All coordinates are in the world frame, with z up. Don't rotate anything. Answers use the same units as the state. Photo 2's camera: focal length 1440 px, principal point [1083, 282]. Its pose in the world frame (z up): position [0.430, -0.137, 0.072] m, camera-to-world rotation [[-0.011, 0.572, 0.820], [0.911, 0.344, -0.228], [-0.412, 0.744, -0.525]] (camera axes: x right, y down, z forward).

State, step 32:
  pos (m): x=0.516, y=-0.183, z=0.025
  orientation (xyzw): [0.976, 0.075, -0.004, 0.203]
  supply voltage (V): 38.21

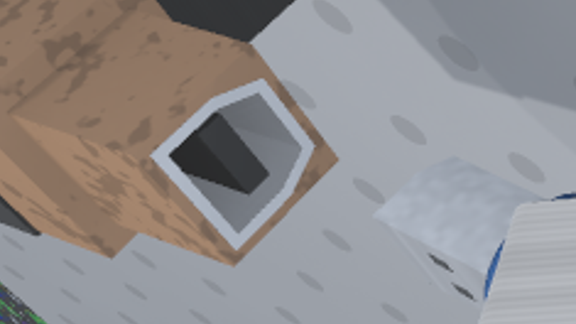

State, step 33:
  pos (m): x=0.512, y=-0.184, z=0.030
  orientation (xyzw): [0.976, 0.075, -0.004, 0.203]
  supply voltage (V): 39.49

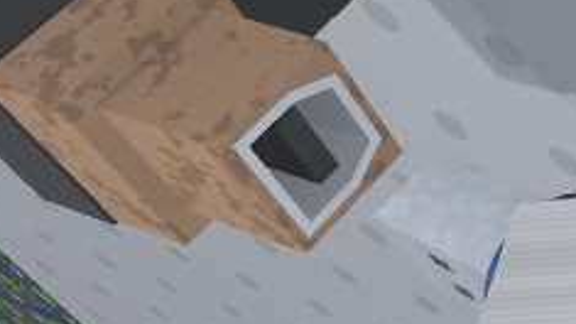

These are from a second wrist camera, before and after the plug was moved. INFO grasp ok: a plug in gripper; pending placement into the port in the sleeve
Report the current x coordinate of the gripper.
0.512
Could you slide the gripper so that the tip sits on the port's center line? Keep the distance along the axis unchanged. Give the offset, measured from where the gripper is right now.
x=-0.001, y=0.000, z=-0.001
